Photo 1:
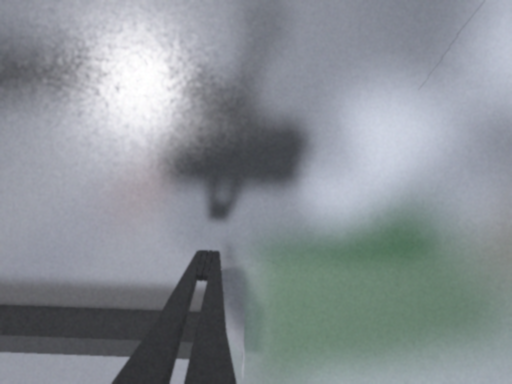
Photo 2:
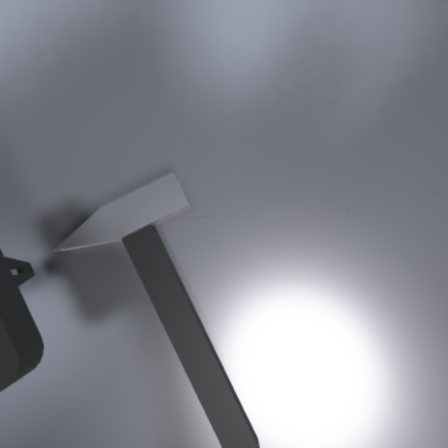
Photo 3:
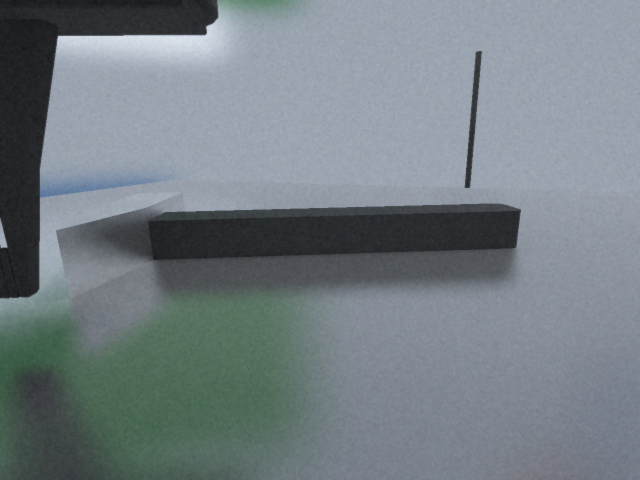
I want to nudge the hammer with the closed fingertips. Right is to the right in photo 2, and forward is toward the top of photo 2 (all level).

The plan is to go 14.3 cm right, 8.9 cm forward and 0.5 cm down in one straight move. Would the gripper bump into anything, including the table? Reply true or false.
true
